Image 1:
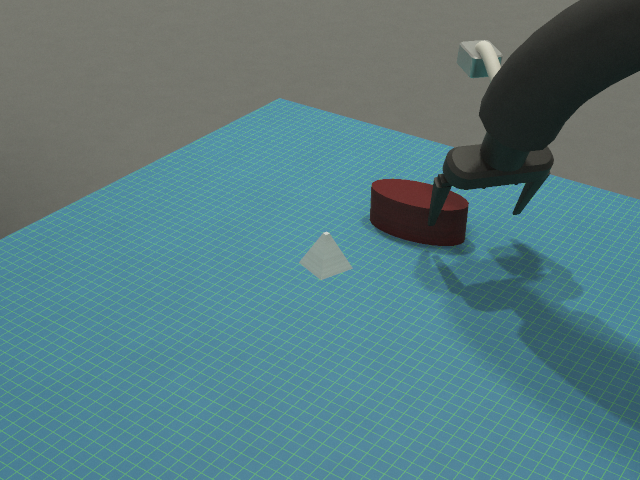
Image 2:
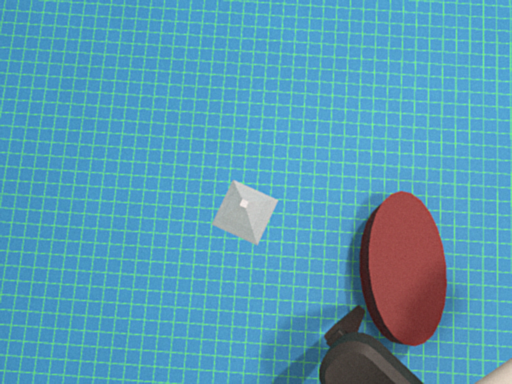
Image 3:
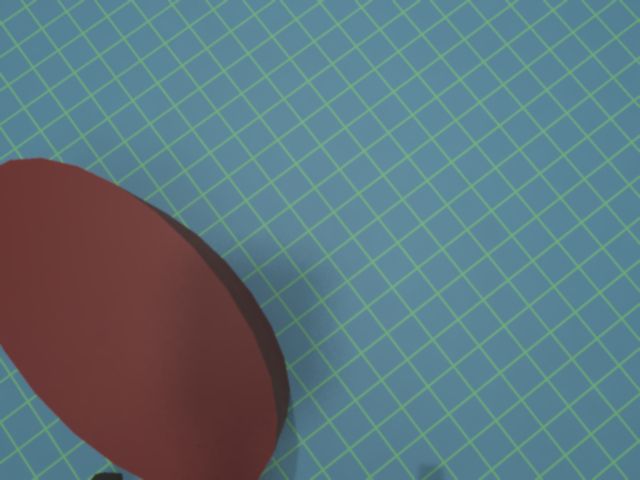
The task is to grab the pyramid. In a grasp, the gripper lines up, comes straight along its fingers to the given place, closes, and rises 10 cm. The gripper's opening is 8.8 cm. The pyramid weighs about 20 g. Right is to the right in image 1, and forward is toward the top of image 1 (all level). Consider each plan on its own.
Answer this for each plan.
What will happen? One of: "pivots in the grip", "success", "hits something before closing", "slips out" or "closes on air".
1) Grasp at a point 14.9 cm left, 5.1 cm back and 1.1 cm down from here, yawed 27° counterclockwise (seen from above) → success
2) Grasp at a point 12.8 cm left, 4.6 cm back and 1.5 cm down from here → slips out
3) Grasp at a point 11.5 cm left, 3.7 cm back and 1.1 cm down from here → hits something before closing
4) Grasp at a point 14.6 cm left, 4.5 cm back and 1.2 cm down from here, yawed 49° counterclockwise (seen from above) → slips out
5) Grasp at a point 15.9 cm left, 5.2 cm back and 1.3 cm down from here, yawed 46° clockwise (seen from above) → slips out
